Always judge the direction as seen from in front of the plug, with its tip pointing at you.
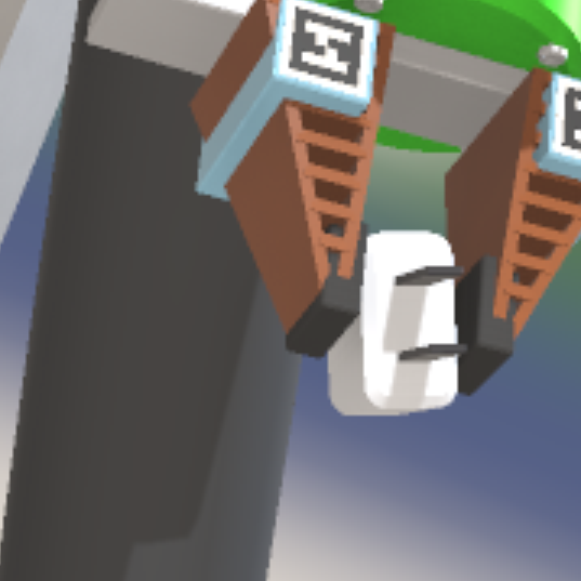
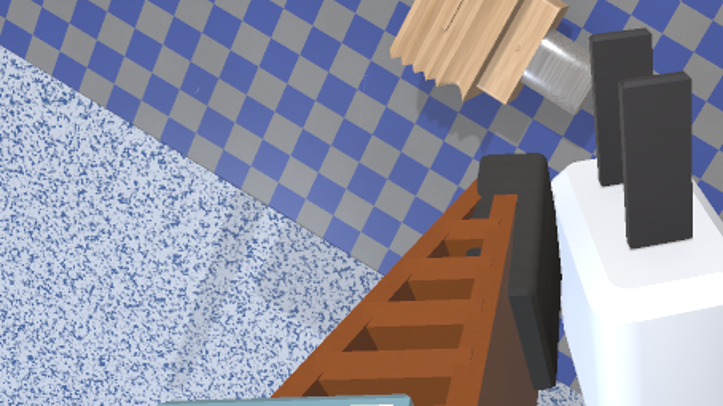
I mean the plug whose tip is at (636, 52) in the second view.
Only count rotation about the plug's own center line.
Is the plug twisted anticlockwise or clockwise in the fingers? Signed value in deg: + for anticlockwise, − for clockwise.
+14
